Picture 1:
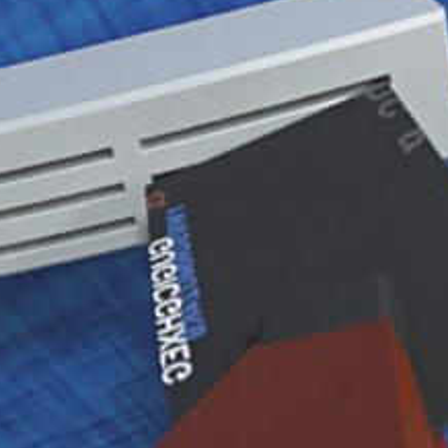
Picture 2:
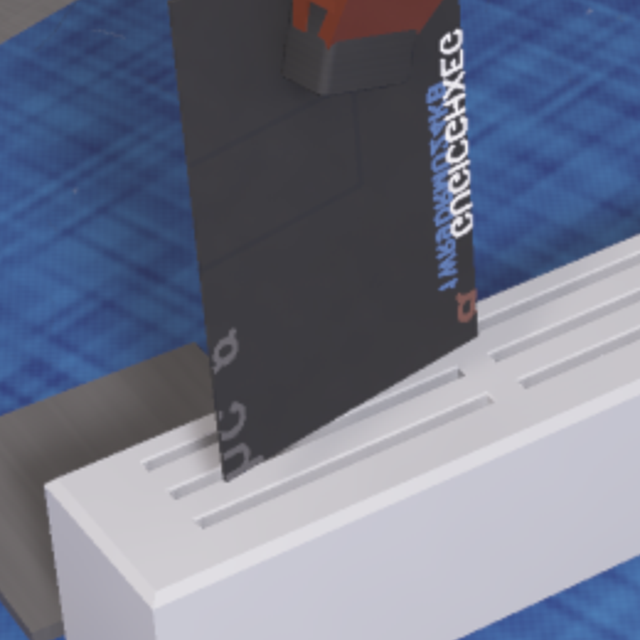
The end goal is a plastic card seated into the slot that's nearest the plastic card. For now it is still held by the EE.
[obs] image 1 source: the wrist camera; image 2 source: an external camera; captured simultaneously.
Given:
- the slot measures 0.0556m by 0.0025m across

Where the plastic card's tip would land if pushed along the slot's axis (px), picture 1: [258, 116]
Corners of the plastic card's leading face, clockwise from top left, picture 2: [229, 477], [468, 338], [472, 340], [233, 480]
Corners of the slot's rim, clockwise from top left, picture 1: [138, 141], [389, 74], [391, 84], [142, 151]
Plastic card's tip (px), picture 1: [265, 135]
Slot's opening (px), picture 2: [347, 458]

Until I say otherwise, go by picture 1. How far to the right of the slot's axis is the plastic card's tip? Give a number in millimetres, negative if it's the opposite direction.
-2
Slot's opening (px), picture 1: [266, 113]
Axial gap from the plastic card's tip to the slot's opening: 10 mm
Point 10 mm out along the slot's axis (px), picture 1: [274, 133]
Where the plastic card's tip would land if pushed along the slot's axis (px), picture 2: [357, 454]

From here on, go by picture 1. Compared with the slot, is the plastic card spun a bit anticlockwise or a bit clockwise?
anticlockwise

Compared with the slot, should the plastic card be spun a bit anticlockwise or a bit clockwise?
clockwise
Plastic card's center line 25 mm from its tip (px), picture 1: [289, 200]
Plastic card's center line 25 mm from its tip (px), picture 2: [343, 278]
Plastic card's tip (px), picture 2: [354, 407]
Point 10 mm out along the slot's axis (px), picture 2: [344, 410]

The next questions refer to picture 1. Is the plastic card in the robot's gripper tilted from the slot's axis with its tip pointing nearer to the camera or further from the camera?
Nearer

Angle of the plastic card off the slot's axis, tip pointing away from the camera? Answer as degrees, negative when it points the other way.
-2

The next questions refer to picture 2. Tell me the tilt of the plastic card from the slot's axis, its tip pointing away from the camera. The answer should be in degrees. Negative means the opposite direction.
-2

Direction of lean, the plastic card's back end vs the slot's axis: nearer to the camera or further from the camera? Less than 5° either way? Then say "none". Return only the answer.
none
